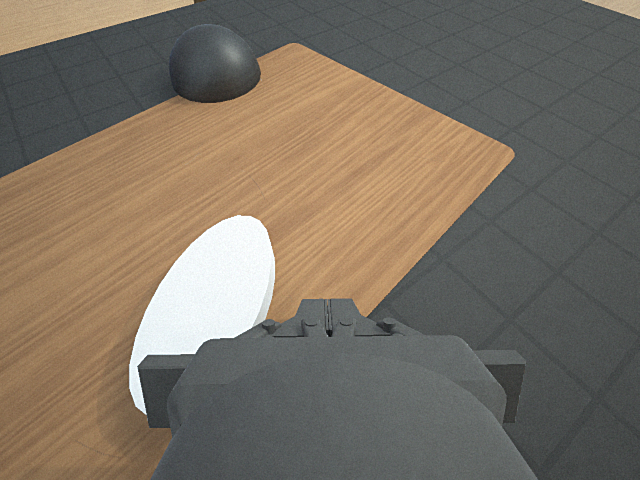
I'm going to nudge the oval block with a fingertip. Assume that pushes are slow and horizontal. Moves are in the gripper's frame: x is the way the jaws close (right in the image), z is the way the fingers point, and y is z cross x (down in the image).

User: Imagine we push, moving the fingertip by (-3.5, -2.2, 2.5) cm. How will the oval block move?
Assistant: It slides, and turns counterclockwise by about 30° (seen from above).
